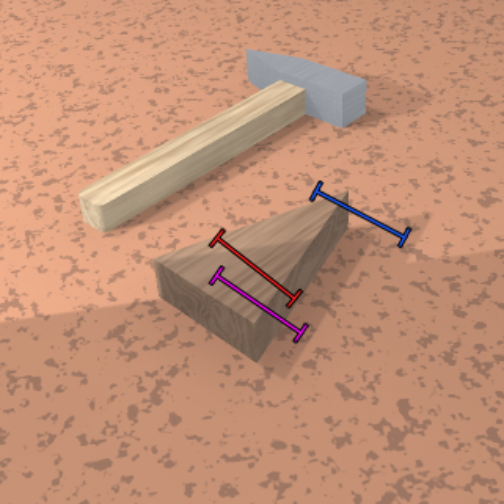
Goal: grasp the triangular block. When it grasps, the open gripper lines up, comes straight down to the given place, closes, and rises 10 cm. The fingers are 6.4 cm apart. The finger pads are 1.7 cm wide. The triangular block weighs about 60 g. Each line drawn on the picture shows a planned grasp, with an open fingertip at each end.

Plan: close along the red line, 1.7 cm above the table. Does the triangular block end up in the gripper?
Yes
